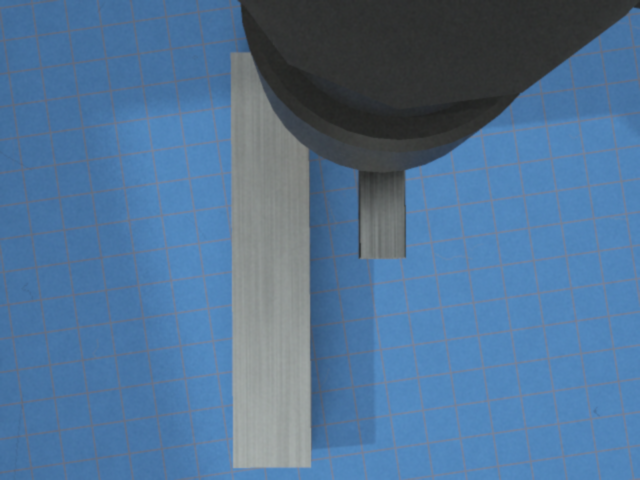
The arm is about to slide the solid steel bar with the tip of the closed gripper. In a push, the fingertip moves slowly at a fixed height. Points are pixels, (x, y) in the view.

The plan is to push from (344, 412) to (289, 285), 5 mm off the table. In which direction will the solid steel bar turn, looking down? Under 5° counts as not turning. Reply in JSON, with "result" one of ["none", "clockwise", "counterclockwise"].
{"result": "clockwise"}
